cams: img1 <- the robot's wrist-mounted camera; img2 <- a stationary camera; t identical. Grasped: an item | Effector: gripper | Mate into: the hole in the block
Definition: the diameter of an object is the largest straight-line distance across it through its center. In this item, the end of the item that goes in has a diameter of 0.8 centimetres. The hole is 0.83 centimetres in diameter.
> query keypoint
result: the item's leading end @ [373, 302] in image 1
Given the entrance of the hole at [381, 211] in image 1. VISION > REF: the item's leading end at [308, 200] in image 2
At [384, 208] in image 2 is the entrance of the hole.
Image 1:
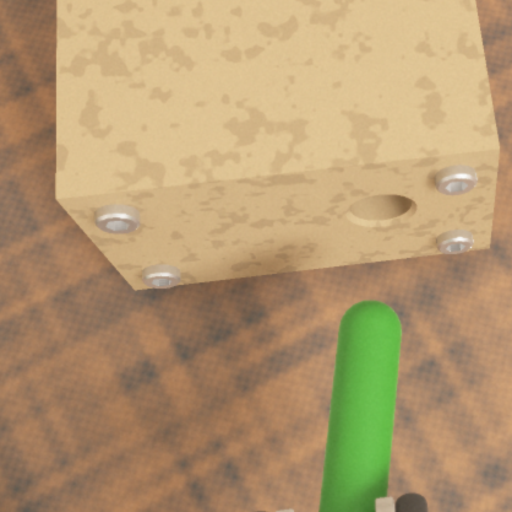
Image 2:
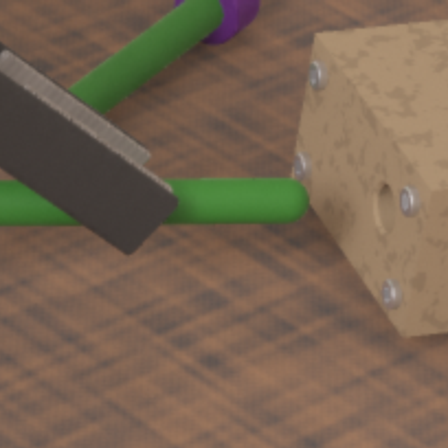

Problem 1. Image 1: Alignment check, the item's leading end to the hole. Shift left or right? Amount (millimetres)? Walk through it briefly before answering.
Tip at [373, 302], hole at [381, 211]
Gap along the axis ≈ 13.5 mm
Pushed straight in, it lands at [362, 207]
Its miss has a component of 18.4 px left
Scale that way ≈ 7.49 px/mm
Offset = 18.4 / 7.49 = 2.5 mm
Answer: 2.5 mm right
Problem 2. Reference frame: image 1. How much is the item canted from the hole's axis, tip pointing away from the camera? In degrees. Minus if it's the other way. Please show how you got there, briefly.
If it were straight, the item would be seen about 69° from end-on
It's seen about 71° from end-on
Its back end leans 71 - 69 = 2° farther from the camera, so its tip points closer to the camera
Answer: -2
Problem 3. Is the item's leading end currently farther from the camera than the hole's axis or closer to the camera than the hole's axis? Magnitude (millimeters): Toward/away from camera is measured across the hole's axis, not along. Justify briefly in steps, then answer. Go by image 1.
Image 1: tip at [373, 302], hole at [381, 211]
Image 2: tip at [308, 200], hole at [384, 208]
Let g be the gap along the axis, d the offset away from image 1's camera, and s the offset to the right in image 1
s ≈ -2.5 mm
In image 1 it looks 11.4 mm out along the axis: 0.9 g + 0.44 d = 11.4
In image 2 it looks -2.9 mm across the axis (down is positive): 0.81 d + 0.59 s = -2.9
Solving: g = 13.5 mm, d = -1.8 mm
Answer: 1.8 mm closer
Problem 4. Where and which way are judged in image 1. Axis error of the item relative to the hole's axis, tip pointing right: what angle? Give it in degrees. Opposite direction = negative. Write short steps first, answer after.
Tip at [373, 302]
20 mm back along its center line: [357, 456]
If it were straight, that would be at [390, 455]
The difference has a component of 32.2 px left
At about 8.26 px/mm, that's 32.2 / 8.26 = 3.9 mm
Its back end leans asin(3.9 / 20) = 11° that way, so its tip points right
Answer: 11
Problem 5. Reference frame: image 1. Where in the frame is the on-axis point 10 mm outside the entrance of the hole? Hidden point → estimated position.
[389, 279]
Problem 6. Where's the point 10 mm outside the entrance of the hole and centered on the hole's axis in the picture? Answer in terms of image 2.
[331, 214]
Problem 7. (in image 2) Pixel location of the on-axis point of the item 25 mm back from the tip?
[166, 201]
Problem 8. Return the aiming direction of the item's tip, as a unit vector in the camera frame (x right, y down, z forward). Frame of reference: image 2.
[1.00, -0.01, 0.04]
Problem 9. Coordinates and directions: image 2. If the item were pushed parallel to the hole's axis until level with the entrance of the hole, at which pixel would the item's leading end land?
[380, 192]
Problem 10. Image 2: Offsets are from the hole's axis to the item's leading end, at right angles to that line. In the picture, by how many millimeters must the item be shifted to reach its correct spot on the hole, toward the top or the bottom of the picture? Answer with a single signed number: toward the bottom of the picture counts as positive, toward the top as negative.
+2.9 mm
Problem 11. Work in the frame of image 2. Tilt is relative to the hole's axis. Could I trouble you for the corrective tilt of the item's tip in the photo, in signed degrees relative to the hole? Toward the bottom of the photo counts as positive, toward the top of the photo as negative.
-6°
